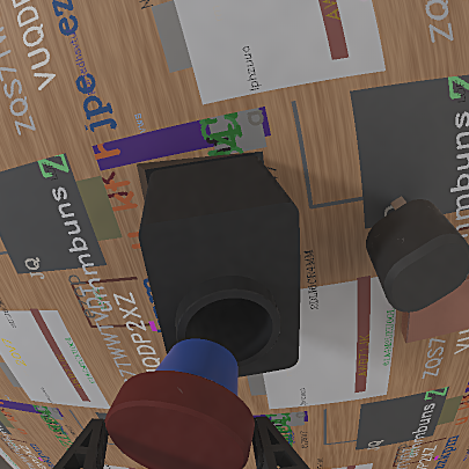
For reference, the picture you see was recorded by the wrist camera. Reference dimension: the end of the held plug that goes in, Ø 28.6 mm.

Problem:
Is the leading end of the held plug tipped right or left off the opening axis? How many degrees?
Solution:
17° right

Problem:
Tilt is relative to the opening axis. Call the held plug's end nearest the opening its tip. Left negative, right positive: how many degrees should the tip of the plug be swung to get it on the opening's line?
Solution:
-17°

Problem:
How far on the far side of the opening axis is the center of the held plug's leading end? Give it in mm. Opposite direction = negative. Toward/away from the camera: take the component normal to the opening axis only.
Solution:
6
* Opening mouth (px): x=229, y=333
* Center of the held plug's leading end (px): x=202, y=364
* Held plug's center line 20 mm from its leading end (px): x=186, y=411
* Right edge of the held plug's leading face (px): x=237, y=366
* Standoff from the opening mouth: 6 mm
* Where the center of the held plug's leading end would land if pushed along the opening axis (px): x=201, y=351
